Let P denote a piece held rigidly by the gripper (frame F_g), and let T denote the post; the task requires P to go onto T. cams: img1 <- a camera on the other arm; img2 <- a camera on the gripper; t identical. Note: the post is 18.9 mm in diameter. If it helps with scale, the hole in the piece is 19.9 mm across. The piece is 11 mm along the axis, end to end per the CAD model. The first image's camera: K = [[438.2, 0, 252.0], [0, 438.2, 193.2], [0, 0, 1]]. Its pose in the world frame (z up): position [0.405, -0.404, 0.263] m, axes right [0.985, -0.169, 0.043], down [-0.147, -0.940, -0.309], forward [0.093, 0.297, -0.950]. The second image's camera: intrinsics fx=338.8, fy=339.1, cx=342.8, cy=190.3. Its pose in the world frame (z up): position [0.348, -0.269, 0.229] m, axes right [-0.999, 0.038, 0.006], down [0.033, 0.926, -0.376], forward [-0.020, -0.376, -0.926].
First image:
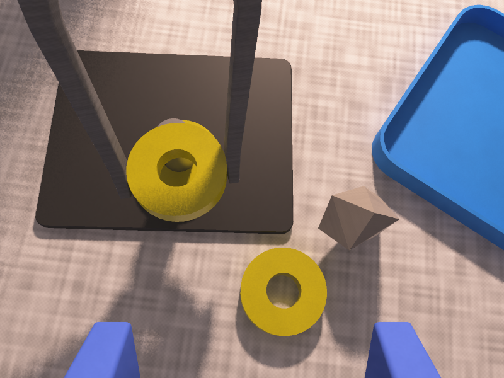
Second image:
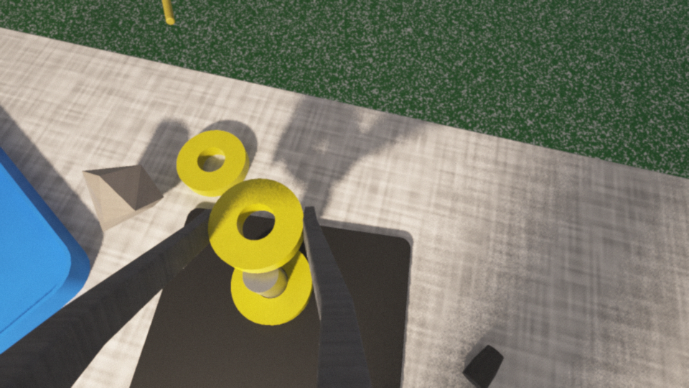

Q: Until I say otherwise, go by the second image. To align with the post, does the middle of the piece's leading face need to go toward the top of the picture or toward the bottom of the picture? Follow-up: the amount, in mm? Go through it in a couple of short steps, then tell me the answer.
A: Leading end at [260, 227], post at [260, 273]
Gap along the axis ≈ 1.7 mm
Pushed straight on, it lands at [261, 228]
Its miss has a component of 45.6 px toward the top of the picture
Scale that way ≈ 1.85 px/mm
Offset = 45.6 / 1.85 = 24.6 mm
Answer: down, 24.6 mm
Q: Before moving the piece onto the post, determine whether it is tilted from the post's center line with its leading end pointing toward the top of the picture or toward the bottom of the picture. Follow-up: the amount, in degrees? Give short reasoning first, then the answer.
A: Leading end at [260, 227]
10 mm back along its center line: [256, 222]
If it were straight, that would be at [256, 222]
The difference has a component of 0.0 px toward the bottom of the picture
At about 1.86 px/mm, that's 0.0 / 1.86 = 0.0 mm
Its back end leans asin(0.0 / 10) = 0° that way
Answer: 0°
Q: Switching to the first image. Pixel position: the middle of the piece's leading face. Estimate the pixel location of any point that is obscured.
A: [179, 175]
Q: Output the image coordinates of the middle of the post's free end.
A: [172, 134]
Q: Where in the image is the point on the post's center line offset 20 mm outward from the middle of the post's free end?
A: [167, 116]
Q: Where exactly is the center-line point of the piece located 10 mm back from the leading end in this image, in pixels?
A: [177, 168]
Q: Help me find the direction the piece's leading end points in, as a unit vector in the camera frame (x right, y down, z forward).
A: [-0.04, 0.31, 0.95]
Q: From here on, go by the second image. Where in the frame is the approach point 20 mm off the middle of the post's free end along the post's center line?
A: [251, 267]
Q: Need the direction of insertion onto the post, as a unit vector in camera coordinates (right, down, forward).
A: [-0.01, 0.38, 0.93]
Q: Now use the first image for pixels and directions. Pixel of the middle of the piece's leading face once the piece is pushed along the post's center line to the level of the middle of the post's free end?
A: [179, 176]
